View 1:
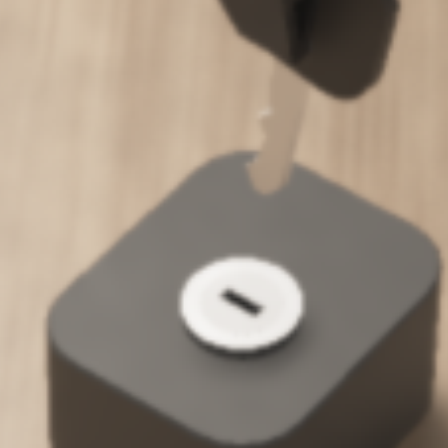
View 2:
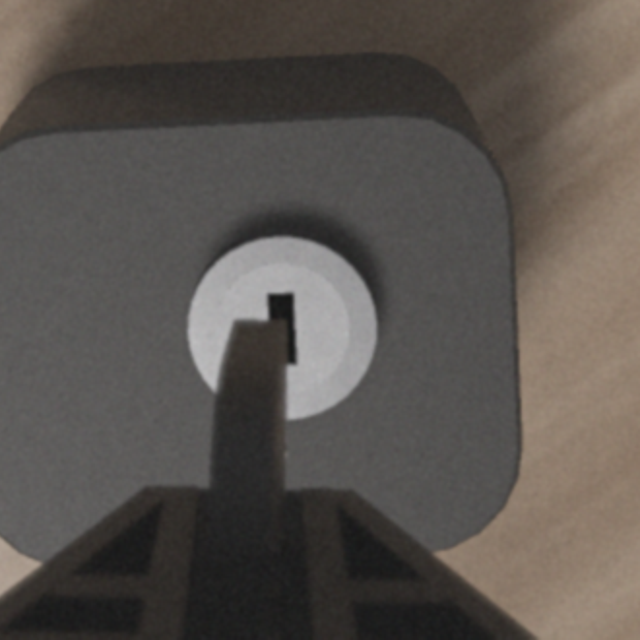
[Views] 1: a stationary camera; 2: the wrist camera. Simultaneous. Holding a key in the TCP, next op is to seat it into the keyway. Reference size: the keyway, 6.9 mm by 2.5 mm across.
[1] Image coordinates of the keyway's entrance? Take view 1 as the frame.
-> (242,302)
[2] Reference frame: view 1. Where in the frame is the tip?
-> (263,187)
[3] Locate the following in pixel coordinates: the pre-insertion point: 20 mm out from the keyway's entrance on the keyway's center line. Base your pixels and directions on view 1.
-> (243,204)
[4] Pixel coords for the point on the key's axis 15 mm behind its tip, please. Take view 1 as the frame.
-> (280,115)
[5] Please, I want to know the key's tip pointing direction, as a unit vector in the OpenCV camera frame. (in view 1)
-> [-0.22, 0.71, 0.67]
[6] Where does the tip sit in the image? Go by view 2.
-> (275,407)
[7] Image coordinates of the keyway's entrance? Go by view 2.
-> (282,329)
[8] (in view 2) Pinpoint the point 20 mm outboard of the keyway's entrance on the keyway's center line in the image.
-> (283,418)
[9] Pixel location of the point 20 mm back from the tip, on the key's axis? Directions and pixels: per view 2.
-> (264,484)
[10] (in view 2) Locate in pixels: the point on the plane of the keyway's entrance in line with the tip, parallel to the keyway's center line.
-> (274,299)
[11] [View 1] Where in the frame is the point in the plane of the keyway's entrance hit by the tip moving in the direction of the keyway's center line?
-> (260,309)
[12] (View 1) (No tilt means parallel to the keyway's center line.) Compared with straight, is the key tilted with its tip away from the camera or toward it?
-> It's tilted with its tip away from the camera.
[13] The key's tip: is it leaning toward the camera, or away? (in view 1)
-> away
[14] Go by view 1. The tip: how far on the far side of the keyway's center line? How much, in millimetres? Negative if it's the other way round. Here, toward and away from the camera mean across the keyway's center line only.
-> -1.3
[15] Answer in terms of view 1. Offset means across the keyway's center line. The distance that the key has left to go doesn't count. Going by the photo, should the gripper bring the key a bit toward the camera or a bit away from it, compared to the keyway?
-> A bit away from the camera, 1.3 mm.
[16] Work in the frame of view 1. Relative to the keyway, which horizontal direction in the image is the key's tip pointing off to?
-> Left
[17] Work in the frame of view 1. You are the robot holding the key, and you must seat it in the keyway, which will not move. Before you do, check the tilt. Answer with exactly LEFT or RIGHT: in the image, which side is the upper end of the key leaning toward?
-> RIGHT
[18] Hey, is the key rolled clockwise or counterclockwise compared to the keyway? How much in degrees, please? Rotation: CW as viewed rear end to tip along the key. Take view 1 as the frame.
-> 4° clockwise
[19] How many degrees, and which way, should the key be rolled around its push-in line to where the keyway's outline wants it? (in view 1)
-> 4° counterclockwise.
